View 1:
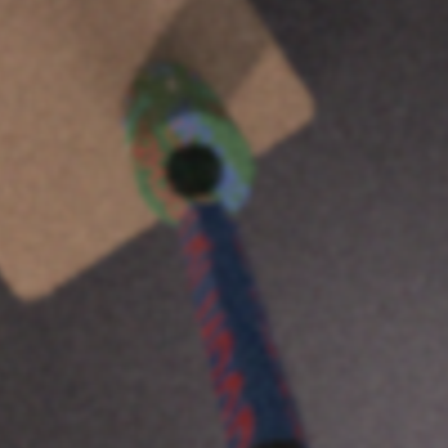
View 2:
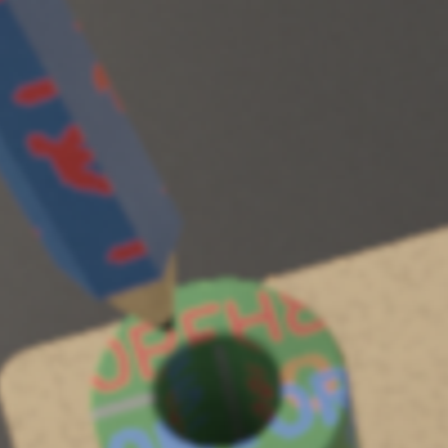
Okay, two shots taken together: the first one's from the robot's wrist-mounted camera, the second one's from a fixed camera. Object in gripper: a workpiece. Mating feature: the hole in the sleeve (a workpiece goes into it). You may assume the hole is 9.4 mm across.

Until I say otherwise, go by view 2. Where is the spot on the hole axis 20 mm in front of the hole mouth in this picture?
x=182, y=239
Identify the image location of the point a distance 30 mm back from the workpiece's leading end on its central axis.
x=18, y=67
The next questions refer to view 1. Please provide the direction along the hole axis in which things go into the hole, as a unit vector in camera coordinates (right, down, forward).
[0.04, -0.23, 0.97]
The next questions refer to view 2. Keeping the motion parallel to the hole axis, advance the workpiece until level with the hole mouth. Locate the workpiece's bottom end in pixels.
x=182, y=383
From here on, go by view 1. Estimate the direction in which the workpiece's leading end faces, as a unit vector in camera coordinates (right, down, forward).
[0.01, -0.39, 0.92]
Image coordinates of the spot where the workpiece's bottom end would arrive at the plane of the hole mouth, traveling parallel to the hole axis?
x=195, y=187
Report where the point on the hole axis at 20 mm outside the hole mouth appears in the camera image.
x=206, y=197
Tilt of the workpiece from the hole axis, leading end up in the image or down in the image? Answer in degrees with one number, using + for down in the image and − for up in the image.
-9.6
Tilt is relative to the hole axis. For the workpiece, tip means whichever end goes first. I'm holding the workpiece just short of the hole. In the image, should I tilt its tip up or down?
Down
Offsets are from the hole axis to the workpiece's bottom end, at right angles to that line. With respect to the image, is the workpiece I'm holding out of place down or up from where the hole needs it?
down
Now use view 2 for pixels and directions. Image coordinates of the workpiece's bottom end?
x=168, y=328
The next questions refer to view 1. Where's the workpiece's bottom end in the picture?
x=199, y=197
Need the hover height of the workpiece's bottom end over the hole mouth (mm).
7.6 mm
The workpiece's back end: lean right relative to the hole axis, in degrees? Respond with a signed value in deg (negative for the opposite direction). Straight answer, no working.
1.3
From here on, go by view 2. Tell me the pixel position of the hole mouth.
x=219, y=390
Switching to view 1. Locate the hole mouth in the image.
x=195, y=170
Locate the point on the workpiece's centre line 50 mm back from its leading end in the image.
x=241, y=349
